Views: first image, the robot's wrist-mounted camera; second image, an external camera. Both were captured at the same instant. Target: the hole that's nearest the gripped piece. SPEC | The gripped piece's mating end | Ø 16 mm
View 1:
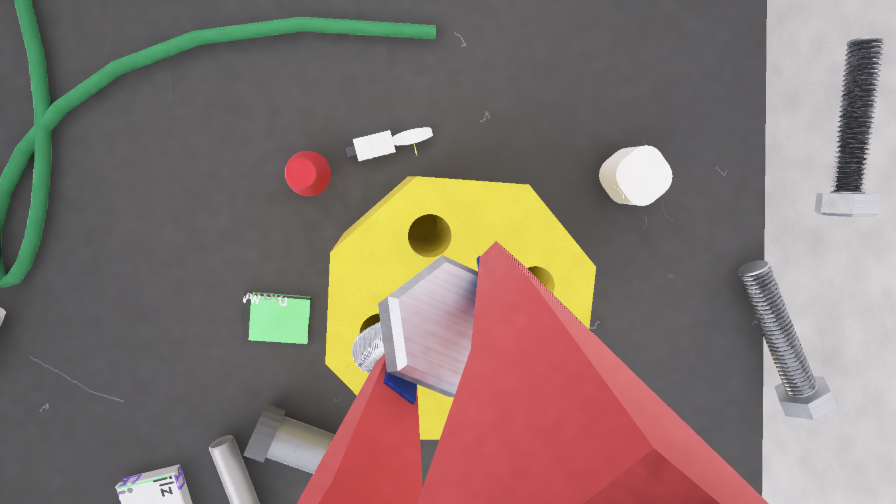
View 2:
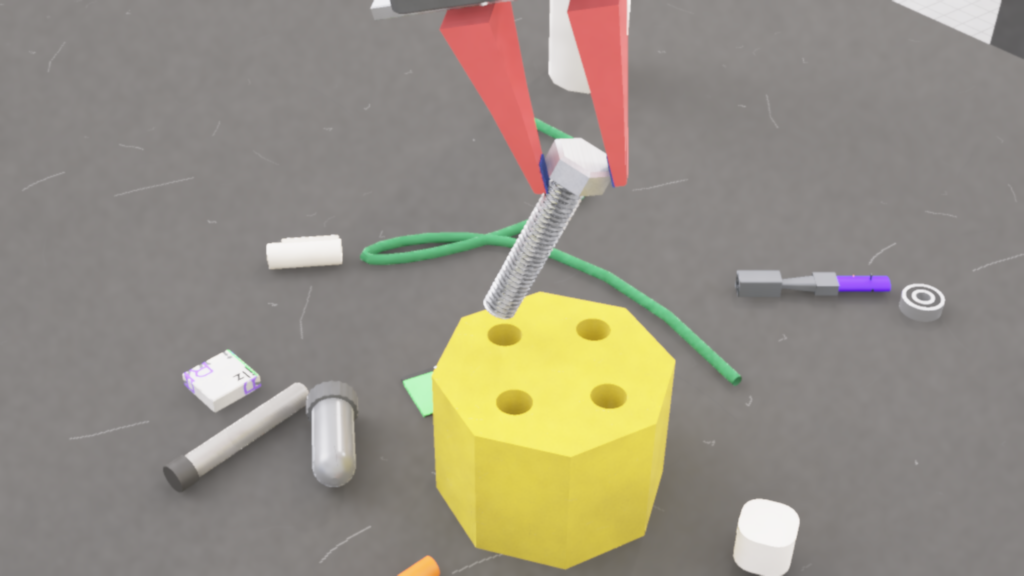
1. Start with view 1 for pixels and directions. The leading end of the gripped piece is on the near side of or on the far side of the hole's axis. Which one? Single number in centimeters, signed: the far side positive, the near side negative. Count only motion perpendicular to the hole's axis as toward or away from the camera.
0.18
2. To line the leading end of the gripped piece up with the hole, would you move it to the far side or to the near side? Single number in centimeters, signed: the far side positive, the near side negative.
-0.18
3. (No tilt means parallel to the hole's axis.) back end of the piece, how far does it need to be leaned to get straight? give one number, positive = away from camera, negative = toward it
+21.6°
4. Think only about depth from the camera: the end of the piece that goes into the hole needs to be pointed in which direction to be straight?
Toward the camera
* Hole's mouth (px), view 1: x=381, y=334
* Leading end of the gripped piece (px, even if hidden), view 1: x=373, y=350
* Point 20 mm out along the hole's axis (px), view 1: x=381, y=350
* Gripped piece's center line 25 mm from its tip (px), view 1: x=388, y=345
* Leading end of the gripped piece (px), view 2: x=498, y=308
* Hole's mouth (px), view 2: x=504, y=334
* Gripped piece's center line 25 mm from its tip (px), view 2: x=521, y=268
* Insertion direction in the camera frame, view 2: [-0.01, 0.78, 0.62]
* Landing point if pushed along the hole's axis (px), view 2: x=498, y=332
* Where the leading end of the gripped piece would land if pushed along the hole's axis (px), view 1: x=374, y=338
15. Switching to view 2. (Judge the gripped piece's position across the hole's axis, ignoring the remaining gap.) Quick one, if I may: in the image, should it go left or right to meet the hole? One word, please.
right
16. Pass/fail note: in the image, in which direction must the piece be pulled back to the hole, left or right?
Right
